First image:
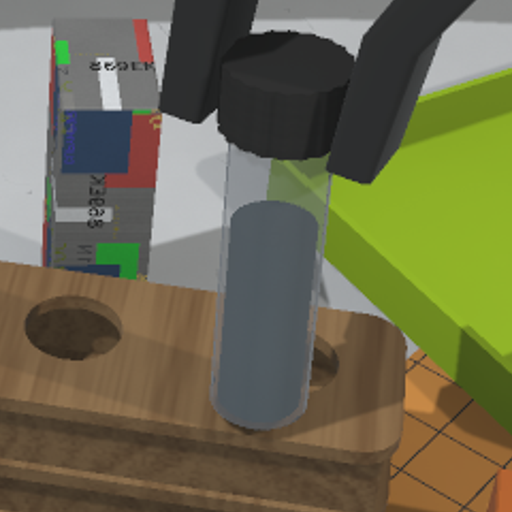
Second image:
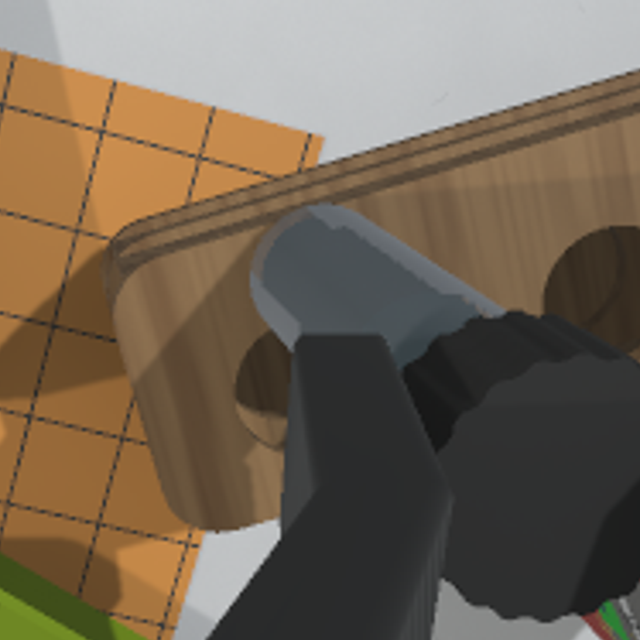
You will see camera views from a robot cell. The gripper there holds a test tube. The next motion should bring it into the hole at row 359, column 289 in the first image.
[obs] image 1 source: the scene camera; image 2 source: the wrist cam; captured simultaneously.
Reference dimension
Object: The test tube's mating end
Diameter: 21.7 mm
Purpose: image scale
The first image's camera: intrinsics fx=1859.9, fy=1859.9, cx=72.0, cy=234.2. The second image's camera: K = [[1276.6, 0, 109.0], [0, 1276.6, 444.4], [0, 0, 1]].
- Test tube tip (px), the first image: (258, 402)
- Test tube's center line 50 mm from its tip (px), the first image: (275, 214)
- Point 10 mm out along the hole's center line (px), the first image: (294, 326)
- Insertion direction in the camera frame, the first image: [-0.05, 0.79, 0.62]
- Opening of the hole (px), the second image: (306, 388)
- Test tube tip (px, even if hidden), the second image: (317, 272)
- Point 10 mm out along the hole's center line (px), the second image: (319, 405)
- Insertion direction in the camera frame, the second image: [-0.05, -0.31, 0.95]
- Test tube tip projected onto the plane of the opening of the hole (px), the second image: (314, 270)
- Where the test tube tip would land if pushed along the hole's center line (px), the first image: (257, 408)
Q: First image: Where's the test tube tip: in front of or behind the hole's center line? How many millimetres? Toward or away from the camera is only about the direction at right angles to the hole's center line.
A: In front, 18.2 mm
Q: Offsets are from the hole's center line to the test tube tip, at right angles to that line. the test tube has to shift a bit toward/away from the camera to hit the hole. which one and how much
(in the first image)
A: away, 18.2 mm
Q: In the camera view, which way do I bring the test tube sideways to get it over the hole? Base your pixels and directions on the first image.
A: To the right
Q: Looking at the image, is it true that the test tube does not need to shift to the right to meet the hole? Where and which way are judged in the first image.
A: No
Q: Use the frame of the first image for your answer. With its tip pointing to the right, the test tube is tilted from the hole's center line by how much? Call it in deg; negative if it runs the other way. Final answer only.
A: 2
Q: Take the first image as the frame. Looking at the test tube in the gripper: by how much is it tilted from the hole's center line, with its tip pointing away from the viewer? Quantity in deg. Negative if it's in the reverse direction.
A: -4
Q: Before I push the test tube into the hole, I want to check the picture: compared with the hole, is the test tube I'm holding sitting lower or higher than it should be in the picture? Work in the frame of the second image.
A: higher
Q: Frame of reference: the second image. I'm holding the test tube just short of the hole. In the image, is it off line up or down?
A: up
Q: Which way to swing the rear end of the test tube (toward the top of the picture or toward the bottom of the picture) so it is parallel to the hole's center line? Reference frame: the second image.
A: Up
